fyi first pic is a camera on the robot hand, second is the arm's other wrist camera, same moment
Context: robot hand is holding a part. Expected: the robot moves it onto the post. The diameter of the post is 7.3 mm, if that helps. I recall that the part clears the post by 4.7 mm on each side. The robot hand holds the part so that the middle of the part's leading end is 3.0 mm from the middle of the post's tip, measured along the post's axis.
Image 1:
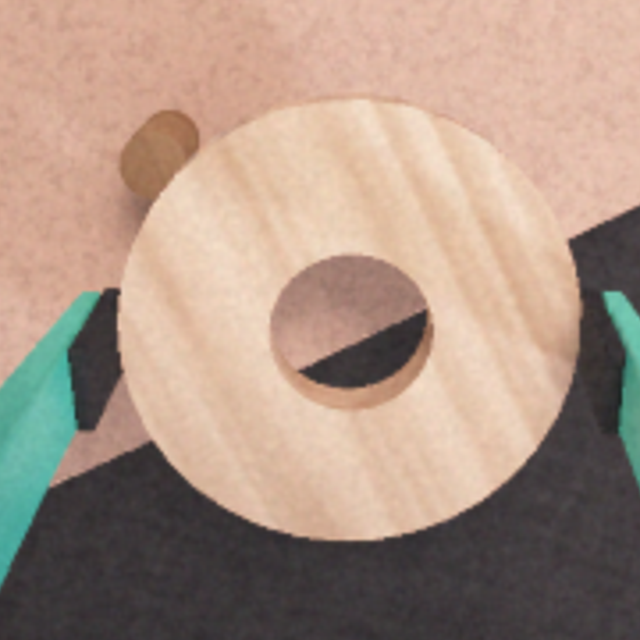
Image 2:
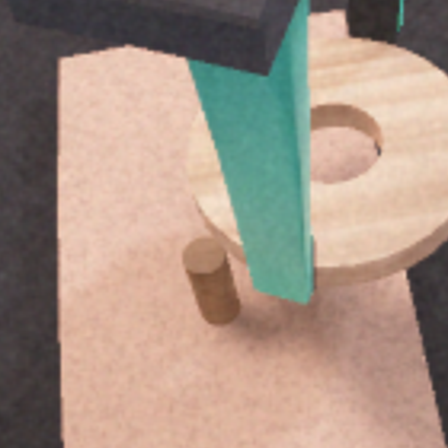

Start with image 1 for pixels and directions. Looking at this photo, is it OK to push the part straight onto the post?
Not yet. Shift the part 20.6 mm left and 16.2 mm up in the image. Then guide it straight on.
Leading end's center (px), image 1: [348, 315]
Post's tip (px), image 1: [152, 164]
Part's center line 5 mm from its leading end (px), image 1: [350, 330]
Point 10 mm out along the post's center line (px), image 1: [140, 182]
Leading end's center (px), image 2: [334, 165]
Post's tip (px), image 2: [203, 255]
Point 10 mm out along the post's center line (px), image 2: [193, 220]
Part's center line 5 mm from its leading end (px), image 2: [332, 146]
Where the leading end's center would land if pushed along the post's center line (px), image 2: [335, 176]
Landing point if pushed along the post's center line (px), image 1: [347, 307]
